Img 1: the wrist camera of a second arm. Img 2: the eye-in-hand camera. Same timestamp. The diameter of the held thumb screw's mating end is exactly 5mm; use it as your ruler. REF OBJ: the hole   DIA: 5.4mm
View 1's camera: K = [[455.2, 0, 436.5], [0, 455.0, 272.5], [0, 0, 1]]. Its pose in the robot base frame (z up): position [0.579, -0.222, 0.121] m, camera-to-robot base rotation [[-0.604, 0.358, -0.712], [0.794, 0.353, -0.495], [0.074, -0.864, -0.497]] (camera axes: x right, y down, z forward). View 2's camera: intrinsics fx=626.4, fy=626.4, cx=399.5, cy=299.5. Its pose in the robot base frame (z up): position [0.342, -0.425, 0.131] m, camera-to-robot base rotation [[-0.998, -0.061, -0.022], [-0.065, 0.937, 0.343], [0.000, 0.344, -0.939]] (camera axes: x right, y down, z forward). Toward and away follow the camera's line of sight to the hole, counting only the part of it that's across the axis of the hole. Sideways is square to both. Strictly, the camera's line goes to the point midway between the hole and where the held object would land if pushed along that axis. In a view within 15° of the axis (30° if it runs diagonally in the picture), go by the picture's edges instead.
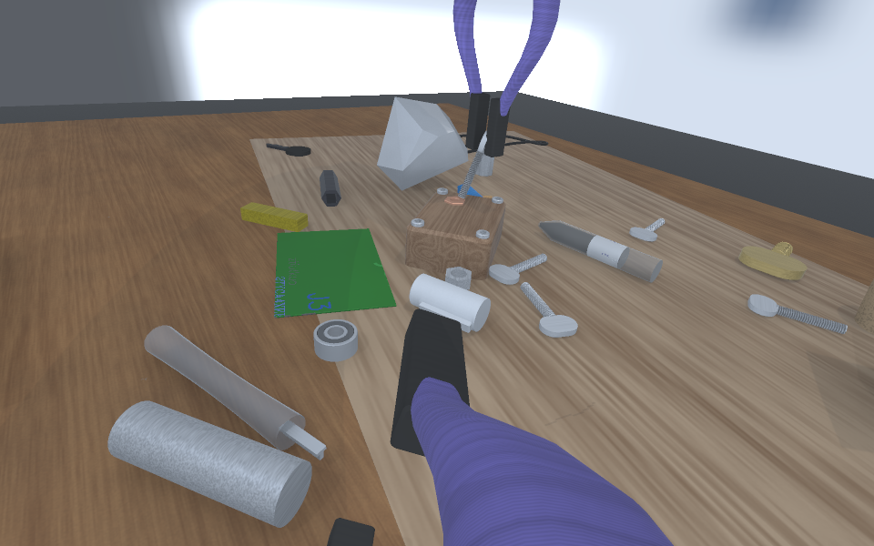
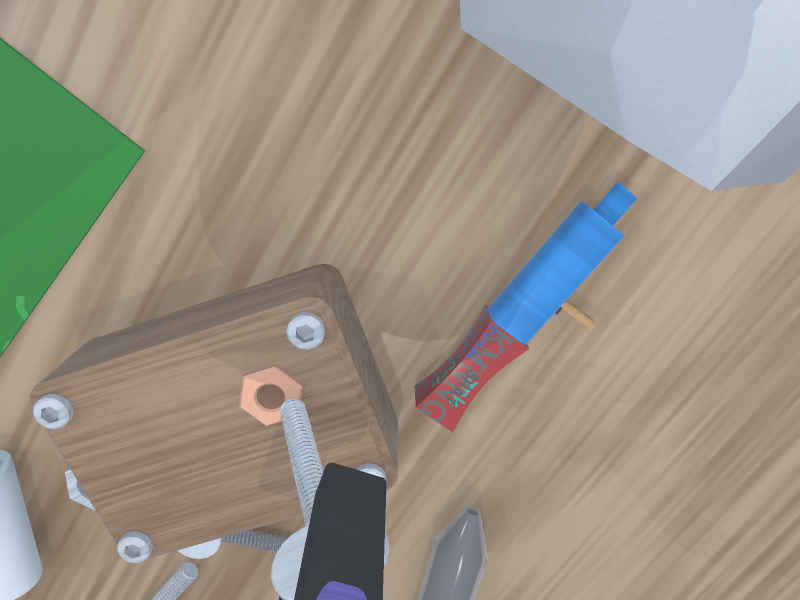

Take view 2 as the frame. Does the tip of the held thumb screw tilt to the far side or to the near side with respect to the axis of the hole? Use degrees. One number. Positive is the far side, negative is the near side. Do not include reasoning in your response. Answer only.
-3.3
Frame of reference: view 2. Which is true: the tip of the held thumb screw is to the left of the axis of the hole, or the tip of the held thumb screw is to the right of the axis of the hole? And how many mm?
right, 4.7 mm
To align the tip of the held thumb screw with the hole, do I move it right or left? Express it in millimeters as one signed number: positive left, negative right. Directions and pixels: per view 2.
4.7
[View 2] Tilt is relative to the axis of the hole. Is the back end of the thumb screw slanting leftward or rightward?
It slants rightward.
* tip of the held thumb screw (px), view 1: (461, 197)
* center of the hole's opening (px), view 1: (454, 199)
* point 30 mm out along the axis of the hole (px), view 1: (459, 149)
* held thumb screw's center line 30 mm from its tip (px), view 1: (481, 149)
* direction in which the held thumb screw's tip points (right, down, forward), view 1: [-0.38, 0.87, 0.32]
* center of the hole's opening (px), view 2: (270, 397)
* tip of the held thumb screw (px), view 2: (292, 408)
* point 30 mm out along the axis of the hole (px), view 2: (230, 497)
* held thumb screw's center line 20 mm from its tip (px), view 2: (311, 484)
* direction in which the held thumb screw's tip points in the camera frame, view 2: [-0.30, -0.48, 0.82]
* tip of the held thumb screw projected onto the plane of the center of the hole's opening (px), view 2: (293, 406)
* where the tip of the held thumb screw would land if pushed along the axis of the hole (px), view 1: (461, 198)
